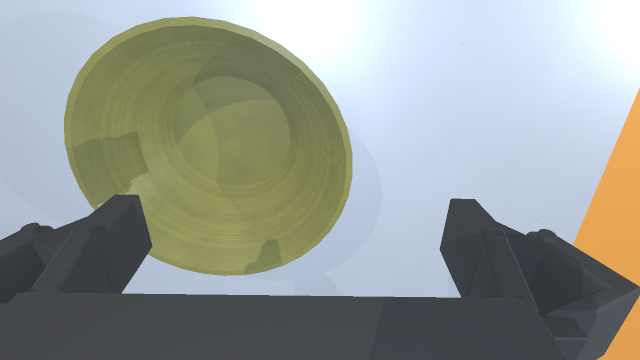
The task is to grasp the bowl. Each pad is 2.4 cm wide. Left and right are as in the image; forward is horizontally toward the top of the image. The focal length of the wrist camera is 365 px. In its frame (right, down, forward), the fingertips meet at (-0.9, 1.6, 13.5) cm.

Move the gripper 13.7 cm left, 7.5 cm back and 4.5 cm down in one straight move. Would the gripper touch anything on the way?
No
